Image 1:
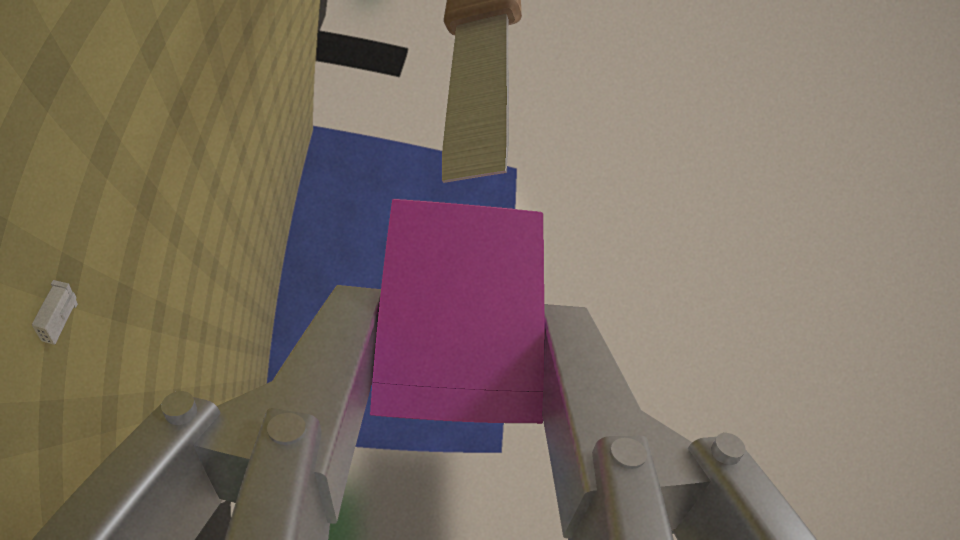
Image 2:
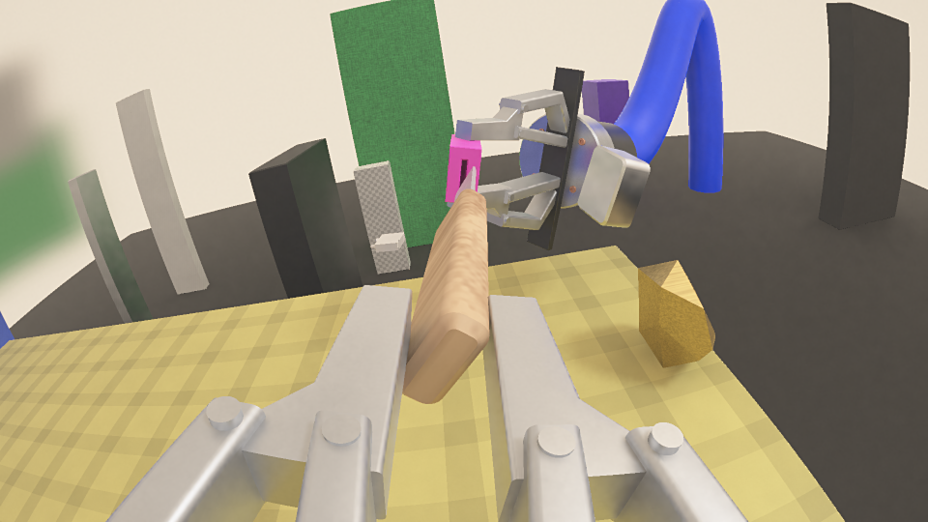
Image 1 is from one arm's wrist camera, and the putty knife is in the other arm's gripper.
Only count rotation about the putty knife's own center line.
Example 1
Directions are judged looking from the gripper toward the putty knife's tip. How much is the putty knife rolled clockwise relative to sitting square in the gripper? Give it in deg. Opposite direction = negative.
25.8
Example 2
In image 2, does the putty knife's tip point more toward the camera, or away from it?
away
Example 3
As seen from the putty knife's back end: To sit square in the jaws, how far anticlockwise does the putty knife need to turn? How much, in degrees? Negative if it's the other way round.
25.8
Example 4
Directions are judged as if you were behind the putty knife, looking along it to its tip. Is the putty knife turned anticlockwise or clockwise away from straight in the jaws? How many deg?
clockwise, 25.8°
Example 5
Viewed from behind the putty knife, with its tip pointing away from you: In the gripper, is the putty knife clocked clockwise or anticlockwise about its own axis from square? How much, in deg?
clockwise, 25.8°
